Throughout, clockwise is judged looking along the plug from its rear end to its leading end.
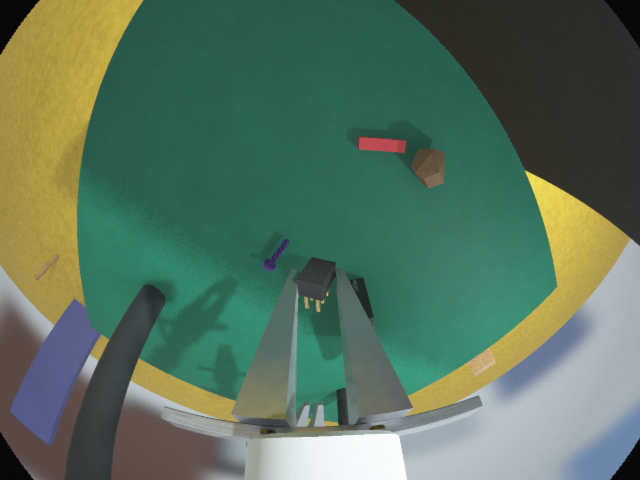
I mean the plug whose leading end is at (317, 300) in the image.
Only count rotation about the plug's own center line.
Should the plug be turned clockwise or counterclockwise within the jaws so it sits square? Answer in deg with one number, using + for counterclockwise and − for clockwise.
23
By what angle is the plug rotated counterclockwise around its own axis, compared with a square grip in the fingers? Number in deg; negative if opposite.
-23
